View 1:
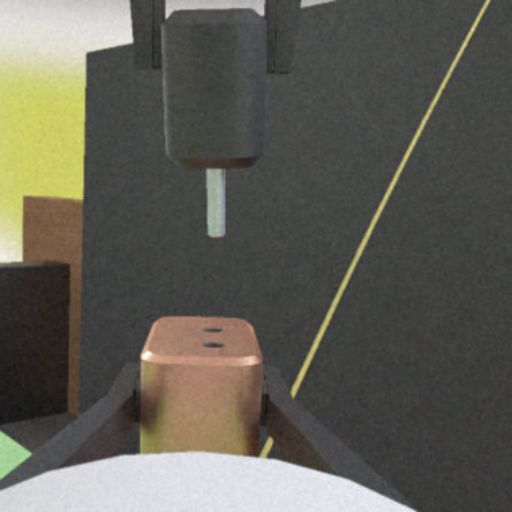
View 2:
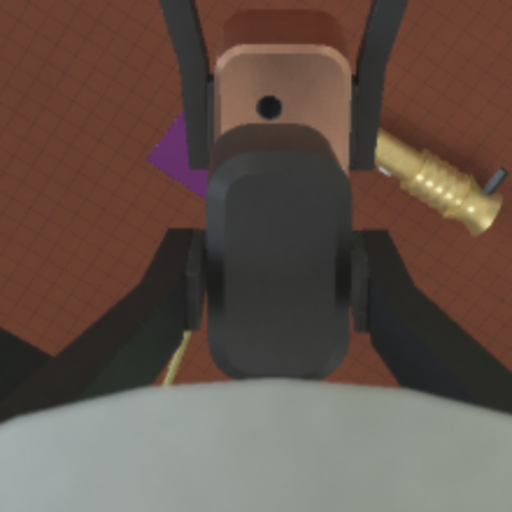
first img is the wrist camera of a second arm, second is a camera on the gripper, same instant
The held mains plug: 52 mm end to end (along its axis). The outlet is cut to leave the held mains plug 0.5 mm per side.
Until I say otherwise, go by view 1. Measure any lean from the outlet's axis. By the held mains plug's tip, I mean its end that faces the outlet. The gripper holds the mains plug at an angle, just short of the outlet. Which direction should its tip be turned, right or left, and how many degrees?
Left, 3 degrees
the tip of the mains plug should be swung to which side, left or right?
left
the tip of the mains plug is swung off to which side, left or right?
right
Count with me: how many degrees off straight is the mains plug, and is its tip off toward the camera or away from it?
12 degrees, away from the camera.
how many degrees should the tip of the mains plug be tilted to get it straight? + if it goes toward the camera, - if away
+12°
